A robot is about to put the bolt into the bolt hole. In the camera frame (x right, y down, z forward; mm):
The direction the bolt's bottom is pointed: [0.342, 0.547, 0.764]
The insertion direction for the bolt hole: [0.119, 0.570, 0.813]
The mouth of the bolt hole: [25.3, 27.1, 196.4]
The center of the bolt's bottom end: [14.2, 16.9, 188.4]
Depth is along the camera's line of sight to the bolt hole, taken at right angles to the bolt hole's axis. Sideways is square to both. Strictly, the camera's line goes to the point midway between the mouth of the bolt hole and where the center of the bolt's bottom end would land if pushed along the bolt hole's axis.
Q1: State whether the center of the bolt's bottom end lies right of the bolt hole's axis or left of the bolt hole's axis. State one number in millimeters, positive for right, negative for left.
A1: -9.5

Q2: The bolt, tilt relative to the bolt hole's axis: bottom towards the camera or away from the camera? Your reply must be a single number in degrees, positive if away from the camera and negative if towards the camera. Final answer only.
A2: -1

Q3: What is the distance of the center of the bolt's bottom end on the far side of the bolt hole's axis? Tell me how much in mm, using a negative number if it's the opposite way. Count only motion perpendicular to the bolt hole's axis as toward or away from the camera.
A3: 3.9

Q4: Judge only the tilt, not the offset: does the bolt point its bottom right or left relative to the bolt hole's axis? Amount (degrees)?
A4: Right, 13 degrees
